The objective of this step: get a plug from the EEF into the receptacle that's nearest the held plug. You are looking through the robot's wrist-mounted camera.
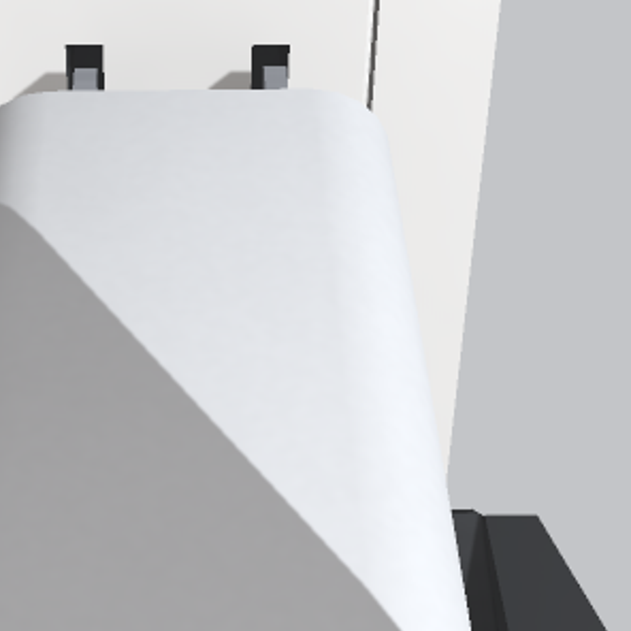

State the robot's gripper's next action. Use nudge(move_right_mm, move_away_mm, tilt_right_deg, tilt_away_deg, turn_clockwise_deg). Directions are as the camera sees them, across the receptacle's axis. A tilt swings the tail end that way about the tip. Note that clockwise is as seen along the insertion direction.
nudge(-0.2, 0.3, 0, 1, 1)
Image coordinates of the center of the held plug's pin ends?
[180, 102]
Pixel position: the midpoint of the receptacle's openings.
[177, 89]
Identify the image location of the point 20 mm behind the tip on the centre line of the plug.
[182, 295]
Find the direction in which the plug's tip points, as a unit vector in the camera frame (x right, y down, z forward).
[-0.02, -0.53, 0.85]
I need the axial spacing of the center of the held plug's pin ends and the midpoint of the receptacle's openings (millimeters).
2
